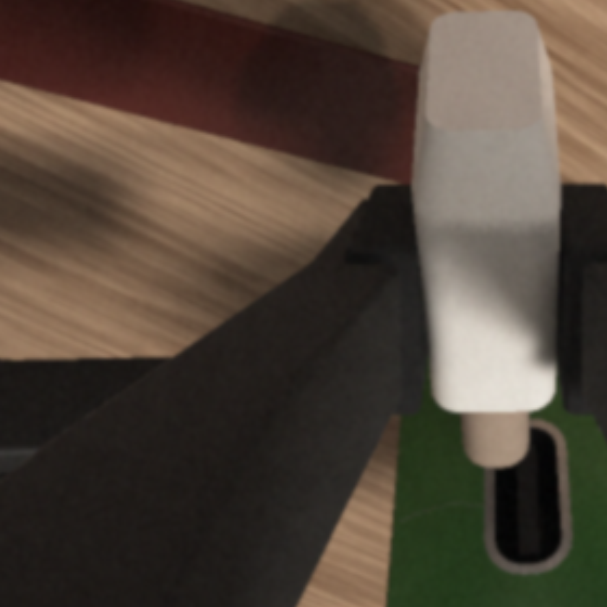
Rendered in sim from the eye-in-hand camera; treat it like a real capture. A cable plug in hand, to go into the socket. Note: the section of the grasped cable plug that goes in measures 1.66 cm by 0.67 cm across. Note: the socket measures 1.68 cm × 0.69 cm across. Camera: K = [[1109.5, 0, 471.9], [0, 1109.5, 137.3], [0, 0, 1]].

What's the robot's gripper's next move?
Tilt the cable plug's rear end 4 degrees left and 5 degrees away from the camera, pivoting on its tip. Shift the cable plug 1.8 mm right and 6.8 mm toward the camera. Then guide it straight in.
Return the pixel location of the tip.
[495, 398]
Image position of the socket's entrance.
[526, 491]
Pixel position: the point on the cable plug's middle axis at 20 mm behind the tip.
[491, 273]
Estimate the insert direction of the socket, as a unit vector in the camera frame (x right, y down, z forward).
[0.12, 0.79, 0.60]
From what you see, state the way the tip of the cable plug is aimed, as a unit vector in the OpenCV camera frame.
[0.03, 0.74, 0.67]
